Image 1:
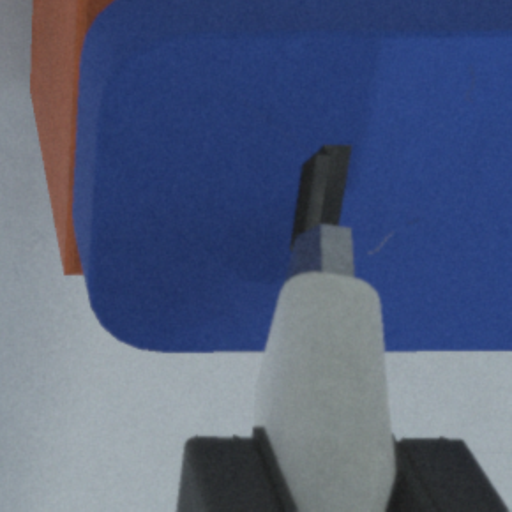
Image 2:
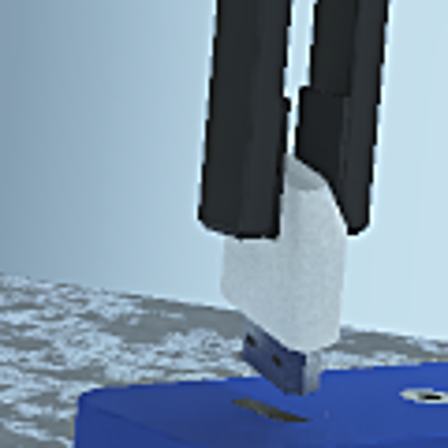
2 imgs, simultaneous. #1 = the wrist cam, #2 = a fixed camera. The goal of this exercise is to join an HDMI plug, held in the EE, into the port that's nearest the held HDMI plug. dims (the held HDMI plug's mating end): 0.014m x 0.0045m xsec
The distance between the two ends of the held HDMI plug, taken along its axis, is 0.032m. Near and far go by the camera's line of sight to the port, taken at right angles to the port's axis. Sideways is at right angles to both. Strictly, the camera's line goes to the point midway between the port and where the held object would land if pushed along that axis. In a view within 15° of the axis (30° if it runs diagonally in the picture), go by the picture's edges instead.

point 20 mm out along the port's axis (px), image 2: (281, 269)
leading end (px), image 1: (311, 273)
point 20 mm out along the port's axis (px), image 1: (395, 326)
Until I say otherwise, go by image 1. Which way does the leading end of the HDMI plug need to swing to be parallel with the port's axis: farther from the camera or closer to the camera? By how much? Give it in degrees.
farther, 4.8°
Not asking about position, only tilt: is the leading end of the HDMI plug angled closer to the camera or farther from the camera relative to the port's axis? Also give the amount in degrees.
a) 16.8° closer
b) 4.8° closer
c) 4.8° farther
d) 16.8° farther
b
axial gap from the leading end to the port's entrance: 6.4 mm
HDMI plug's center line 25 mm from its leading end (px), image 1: (317, 504)
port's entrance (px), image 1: (318, 207)
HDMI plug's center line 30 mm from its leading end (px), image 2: (288, 182)
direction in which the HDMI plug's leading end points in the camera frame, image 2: [-0.08, 0.89, 0.46]
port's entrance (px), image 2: (267, 410)
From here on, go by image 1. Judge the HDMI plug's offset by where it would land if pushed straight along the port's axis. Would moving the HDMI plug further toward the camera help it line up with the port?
Yes
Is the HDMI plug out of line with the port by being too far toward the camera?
No
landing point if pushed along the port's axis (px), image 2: (270, 417)
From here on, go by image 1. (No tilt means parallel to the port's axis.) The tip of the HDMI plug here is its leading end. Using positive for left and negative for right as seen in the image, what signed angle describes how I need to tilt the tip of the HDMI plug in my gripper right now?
19.9°
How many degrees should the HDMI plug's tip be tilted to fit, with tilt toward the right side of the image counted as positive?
-19.9°
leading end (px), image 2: (275, 372)
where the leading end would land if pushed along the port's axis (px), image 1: (291, 238)
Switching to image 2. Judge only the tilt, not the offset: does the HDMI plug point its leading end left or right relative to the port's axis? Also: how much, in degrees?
right, 1.4°
